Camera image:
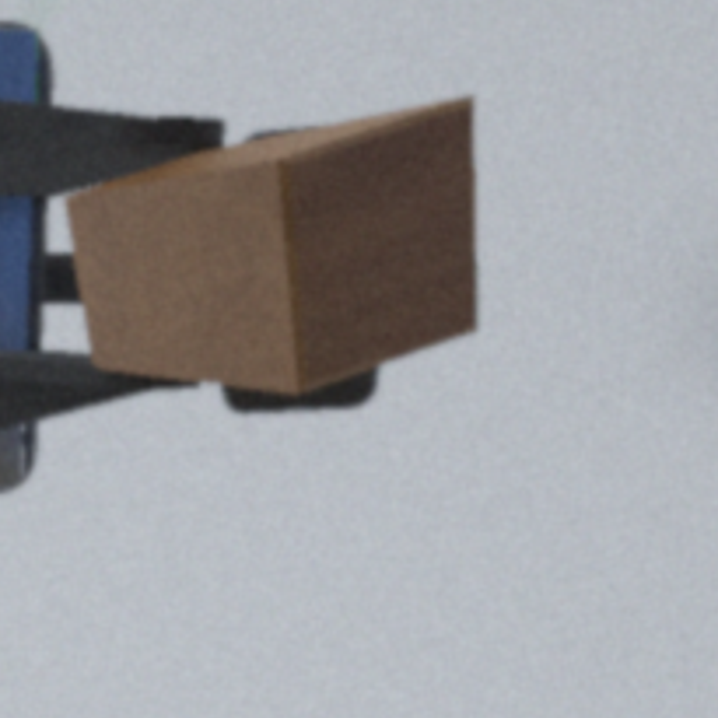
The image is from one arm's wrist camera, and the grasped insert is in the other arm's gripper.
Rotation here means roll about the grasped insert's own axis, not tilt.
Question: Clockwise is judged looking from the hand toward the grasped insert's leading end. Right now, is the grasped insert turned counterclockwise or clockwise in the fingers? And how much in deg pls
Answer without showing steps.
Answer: 16 degrees clockwise
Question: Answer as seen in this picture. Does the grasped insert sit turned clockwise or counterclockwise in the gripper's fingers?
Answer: Counterclockwise
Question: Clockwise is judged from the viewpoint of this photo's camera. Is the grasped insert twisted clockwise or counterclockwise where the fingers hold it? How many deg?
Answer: 16 degrees counterclockwise
